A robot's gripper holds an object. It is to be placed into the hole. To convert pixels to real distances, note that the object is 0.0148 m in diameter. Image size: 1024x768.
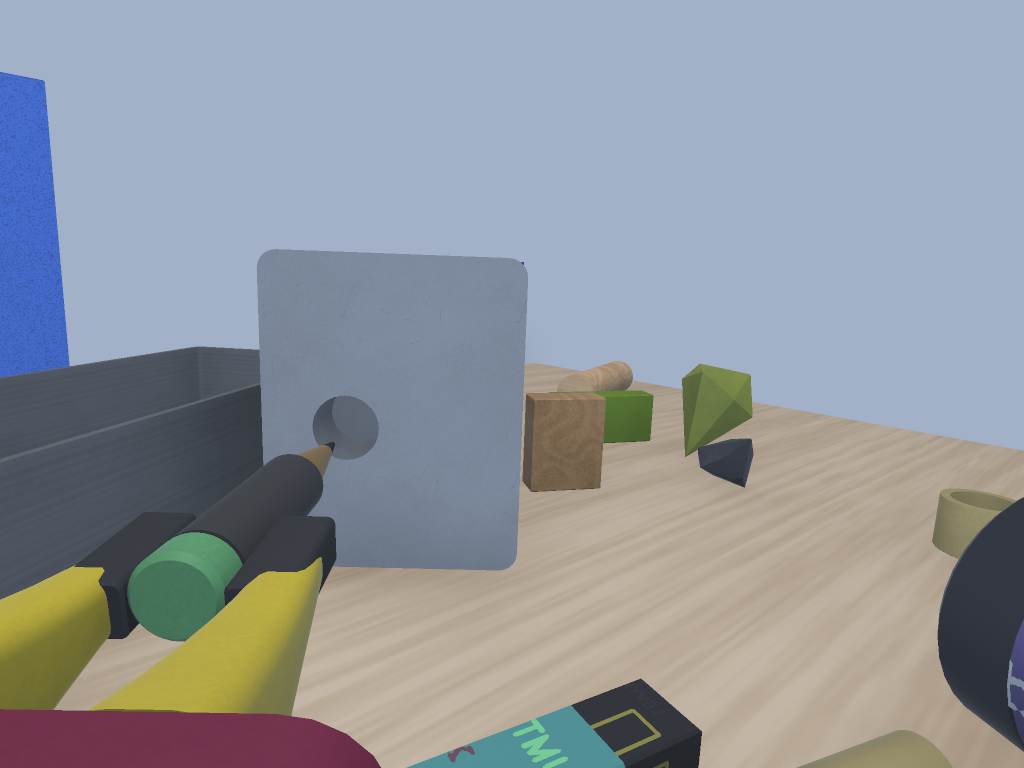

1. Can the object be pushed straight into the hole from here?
Yes. It's lined up and straight, so guide it straight in.
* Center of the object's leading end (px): (332, 444)
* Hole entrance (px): (345, 428)
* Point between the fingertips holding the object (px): (240, 537)
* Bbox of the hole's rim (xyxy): [312, 395, 378, 459]
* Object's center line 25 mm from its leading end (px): (305, 471)
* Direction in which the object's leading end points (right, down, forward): [-0.02, -0.17, 0.99]
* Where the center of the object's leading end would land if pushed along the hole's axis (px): (346, 430)
